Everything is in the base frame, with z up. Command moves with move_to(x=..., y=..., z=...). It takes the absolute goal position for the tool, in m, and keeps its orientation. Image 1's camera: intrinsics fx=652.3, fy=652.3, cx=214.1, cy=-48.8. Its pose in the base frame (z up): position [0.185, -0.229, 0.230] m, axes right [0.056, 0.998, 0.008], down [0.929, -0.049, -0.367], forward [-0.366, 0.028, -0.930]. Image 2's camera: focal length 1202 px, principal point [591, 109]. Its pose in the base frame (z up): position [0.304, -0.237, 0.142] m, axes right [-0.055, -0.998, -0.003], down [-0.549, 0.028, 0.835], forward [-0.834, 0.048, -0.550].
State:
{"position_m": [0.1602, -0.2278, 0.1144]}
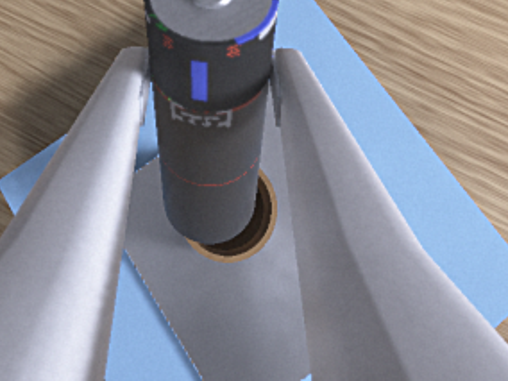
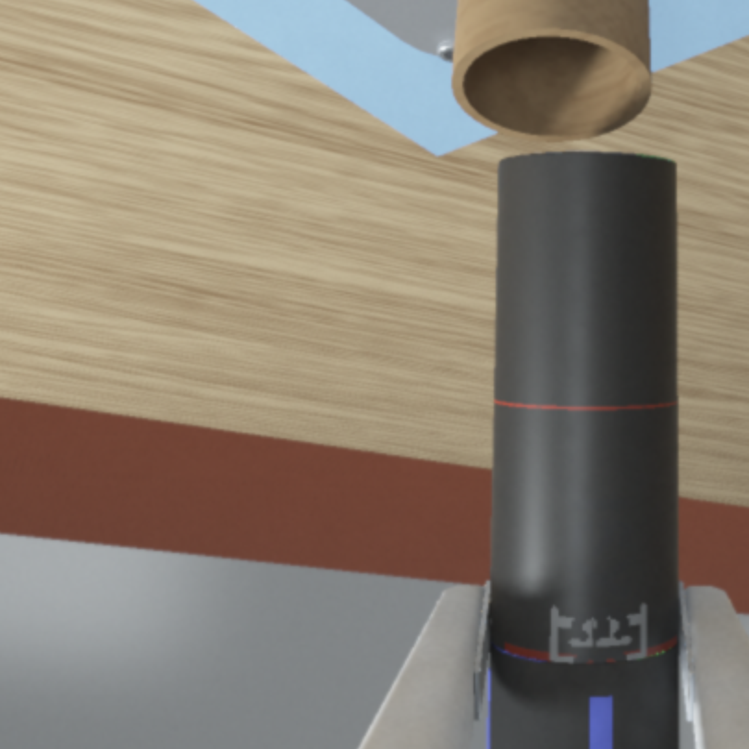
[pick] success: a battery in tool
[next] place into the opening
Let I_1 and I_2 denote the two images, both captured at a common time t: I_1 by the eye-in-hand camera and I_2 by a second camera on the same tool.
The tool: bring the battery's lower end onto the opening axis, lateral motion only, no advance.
move_to(x=0.1624, y=-0.2236, z=0.1144)
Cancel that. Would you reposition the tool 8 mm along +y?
move_to(x=0.1602, y=-0.2198, z=0.1144)
